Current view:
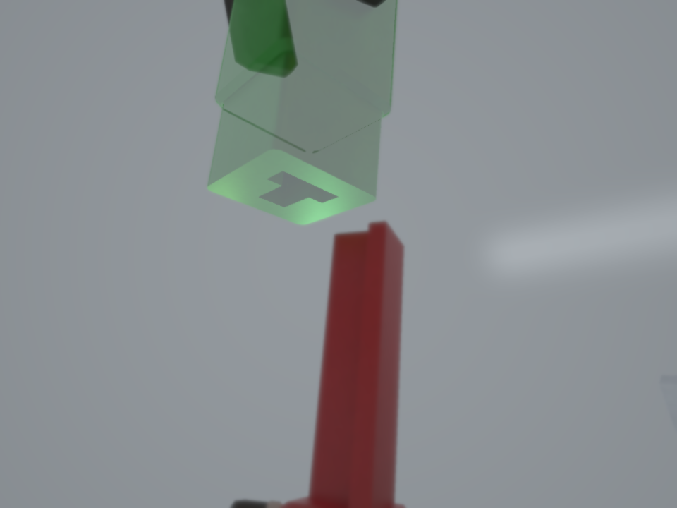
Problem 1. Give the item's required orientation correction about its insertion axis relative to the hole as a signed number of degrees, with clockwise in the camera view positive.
-24°
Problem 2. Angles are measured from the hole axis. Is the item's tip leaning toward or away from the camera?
It's leaning away from the camera.
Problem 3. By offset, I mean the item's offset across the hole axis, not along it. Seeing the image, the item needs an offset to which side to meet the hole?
The left
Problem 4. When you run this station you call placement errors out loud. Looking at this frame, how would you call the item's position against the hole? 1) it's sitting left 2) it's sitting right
2
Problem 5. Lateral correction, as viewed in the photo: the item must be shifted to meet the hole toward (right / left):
Left
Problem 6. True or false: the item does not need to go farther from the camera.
True
